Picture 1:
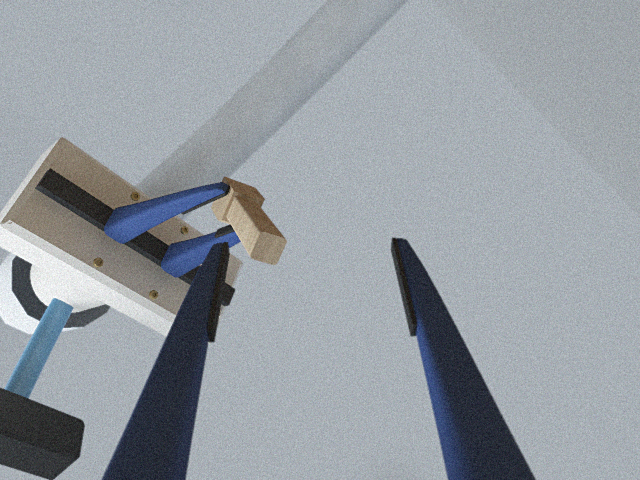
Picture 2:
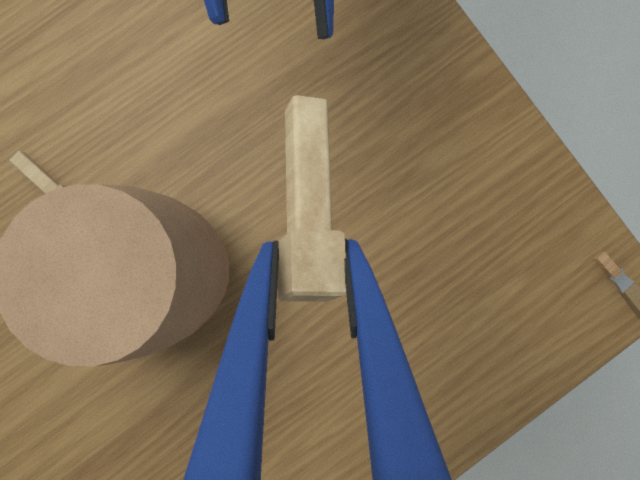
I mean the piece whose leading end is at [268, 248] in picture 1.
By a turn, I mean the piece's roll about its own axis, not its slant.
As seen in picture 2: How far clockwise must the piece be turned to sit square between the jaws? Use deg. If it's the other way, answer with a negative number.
-18

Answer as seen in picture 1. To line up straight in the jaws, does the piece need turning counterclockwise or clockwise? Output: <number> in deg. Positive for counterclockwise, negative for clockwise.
-18

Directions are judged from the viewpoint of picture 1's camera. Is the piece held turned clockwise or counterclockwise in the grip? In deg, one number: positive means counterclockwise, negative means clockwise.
18
